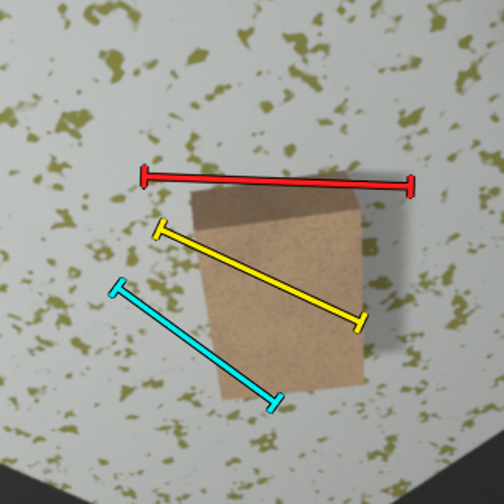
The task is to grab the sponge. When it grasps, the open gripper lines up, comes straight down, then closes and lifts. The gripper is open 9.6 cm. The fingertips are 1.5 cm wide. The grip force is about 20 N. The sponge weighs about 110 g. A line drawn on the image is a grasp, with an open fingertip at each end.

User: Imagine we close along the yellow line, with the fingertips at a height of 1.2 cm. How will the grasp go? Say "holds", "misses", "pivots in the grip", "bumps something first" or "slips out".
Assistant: bumps something first
